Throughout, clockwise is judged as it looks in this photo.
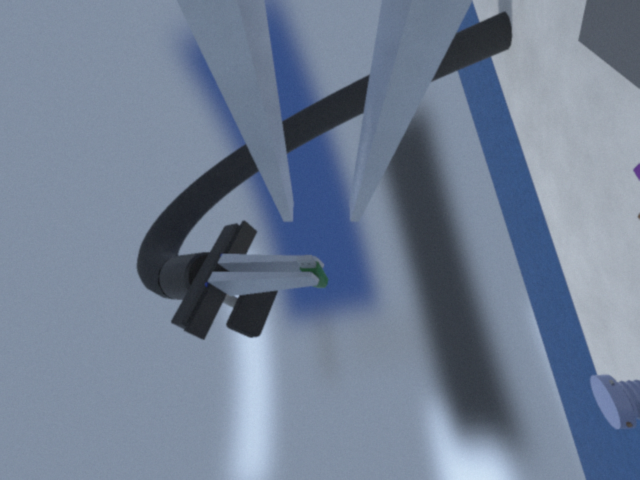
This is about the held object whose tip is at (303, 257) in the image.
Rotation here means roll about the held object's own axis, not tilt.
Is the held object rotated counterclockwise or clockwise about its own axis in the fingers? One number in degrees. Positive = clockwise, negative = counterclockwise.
-7
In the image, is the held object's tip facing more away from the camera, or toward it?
toward
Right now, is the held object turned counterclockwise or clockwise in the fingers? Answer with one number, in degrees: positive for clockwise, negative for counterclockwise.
-7
